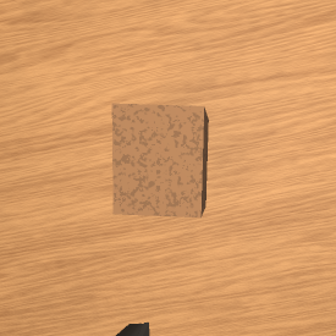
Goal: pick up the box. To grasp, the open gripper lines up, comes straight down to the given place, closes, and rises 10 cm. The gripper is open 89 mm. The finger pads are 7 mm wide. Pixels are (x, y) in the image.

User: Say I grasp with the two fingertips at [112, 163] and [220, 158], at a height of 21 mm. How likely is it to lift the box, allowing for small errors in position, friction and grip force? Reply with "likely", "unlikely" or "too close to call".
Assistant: likely
